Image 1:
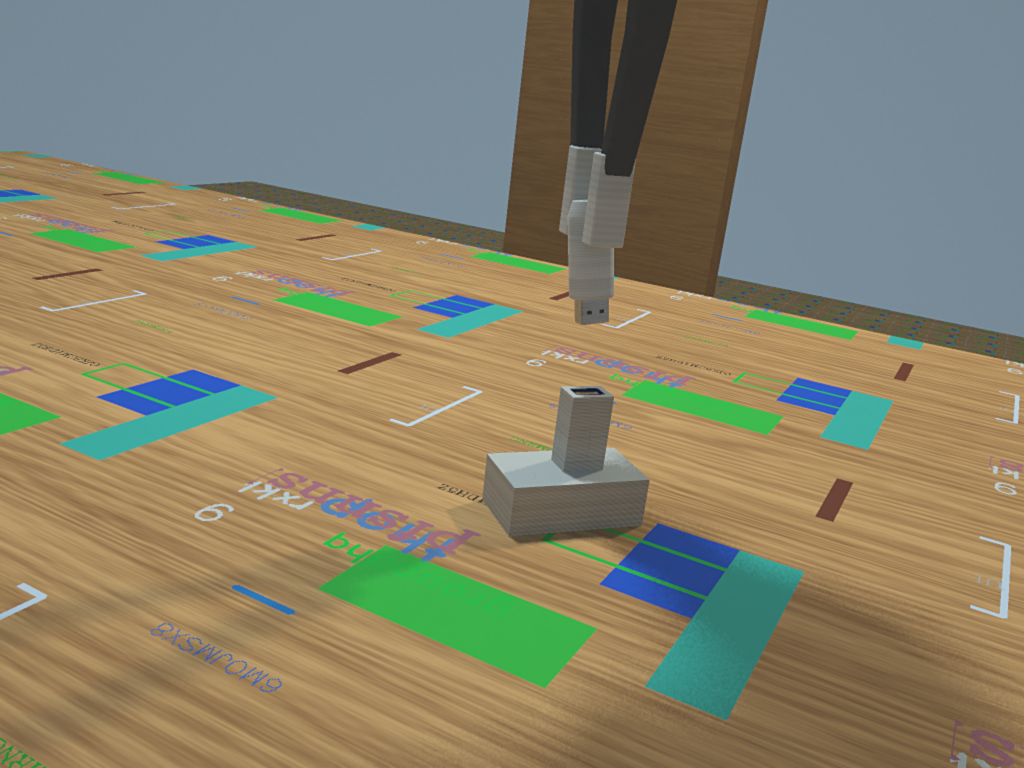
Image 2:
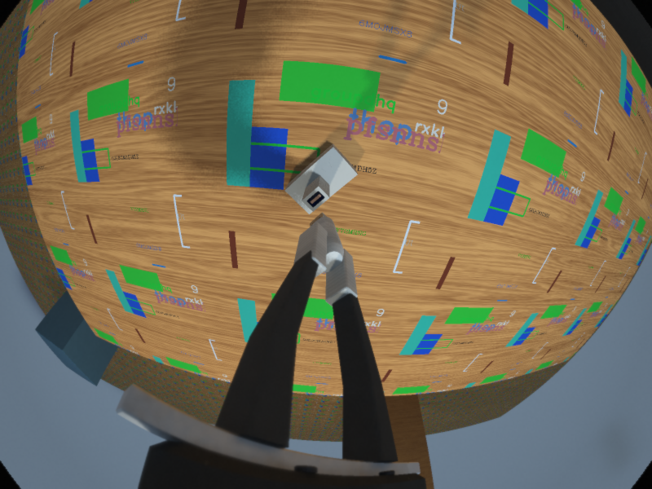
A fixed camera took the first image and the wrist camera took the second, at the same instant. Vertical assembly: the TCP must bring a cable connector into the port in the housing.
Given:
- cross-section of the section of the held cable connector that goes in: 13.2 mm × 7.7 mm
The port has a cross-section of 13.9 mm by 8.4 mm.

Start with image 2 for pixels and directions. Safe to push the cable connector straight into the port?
Not yet. Swing the cable connector's back end 9° left, pivoting on its tip. Move the cable connector 4.7 mm left and 5.5 mm towards the camera. Then push it straight in.
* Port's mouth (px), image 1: (587, 391)
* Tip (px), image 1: (591, 322)
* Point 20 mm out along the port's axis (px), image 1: (593, 347)
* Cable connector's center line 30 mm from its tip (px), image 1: (591, 252)
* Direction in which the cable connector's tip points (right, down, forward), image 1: [0.03, 0.96, 0.26]
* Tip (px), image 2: (319, 221)
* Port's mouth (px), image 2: (315, 199)
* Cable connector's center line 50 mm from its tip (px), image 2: (329, 260)
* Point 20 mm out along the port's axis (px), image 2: (314, 208)
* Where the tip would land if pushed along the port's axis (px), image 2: (320, 205)
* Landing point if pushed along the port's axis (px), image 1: (582, 385)
